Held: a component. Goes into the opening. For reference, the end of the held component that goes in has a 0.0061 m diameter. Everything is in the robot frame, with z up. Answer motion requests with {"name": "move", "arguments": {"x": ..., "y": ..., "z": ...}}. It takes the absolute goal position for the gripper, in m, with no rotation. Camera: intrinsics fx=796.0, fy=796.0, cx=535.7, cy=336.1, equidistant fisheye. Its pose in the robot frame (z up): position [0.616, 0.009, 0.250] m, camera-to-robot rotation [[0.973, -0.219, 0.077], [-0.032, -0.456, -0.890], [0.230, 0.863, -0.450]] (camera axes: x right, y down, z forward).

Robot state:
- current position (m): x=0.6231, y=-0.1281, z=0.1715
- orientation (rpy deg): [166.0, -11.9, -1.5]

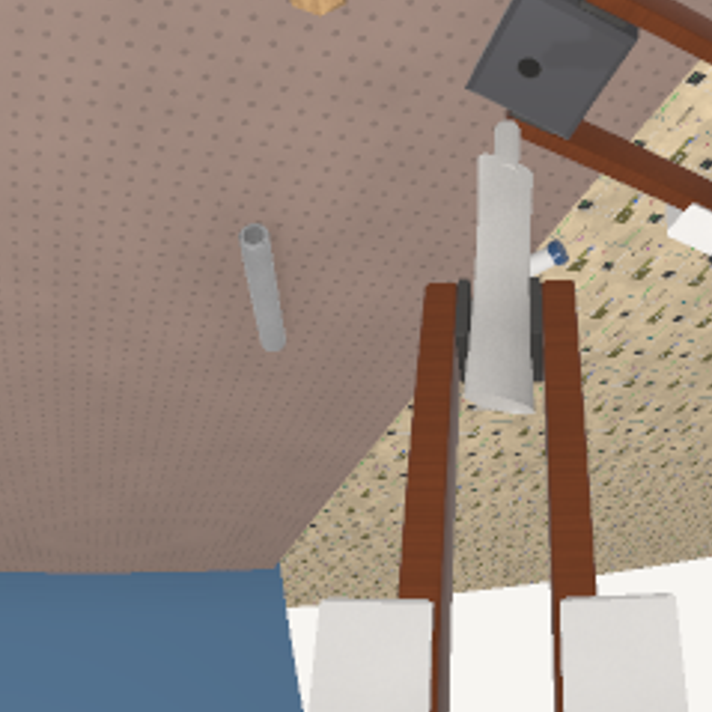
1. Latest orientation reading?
[166.0, -11.9, -1.5]
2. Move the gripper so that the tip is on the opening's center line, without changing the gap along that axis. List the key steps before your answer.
Now at x=0.6231, y=-0.1281, z=0.1715
Move by x=-0.0001, y=-0.0001, z=0.0000
x: 0.6231 - 0.0001 = 0.6230
y: -0.1281 - 0.0001 = -0.1282
z: 0.1715 + 0.0000 = 0.1715
Final answer: {"name": "move", "arguments": {"x": 0.6230, "y": -0.1282, "z": 0.1715}}
